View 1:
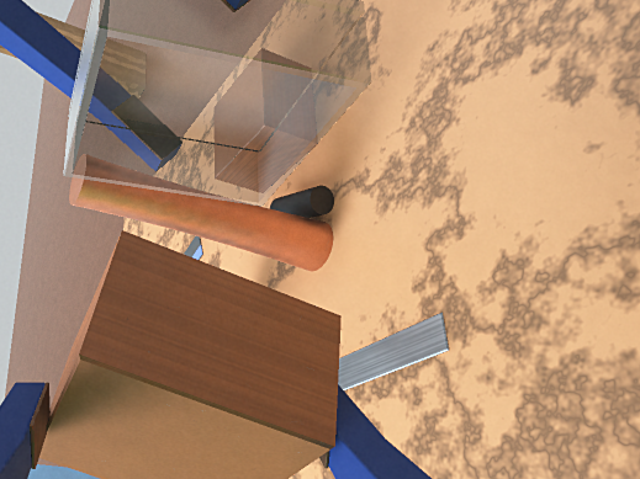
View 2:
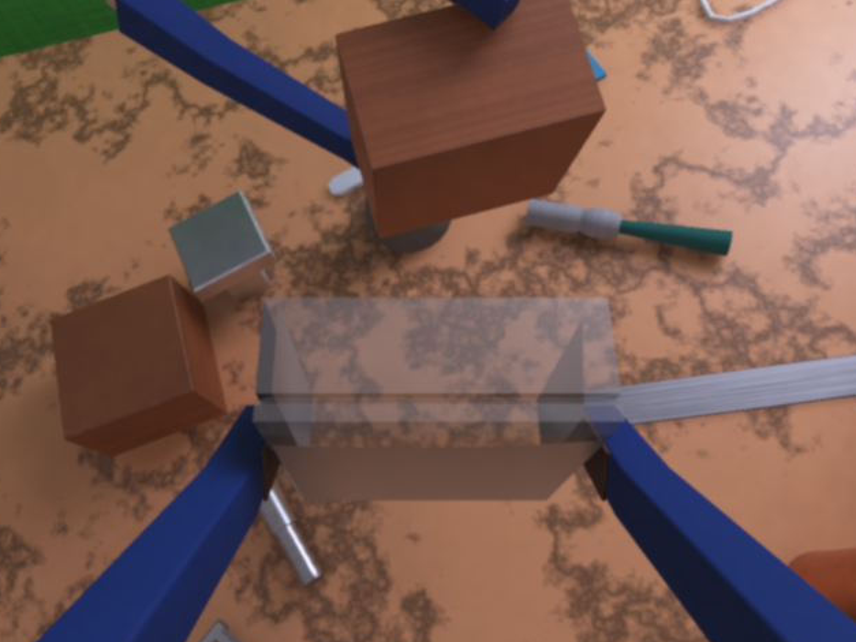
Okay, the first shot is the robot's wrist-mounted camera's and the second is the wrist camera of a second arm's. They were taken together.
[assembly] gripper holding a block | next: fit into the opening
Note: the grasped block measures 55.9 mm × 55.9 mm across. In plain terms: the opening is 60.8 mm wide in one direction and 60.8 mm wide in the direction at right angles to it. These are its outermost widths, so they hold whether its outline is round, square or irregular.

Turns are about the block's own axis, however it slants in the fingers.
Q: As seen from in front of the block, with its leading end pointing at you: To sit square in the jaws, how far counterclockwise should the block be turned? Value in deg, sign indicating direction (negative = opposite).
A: -18
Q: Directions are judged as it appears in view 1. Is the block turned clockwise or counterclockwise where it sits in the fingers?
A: clockwise
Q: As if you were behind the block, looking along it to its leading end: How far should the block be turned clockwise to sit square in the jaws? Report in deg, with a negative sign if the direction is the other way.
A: -18
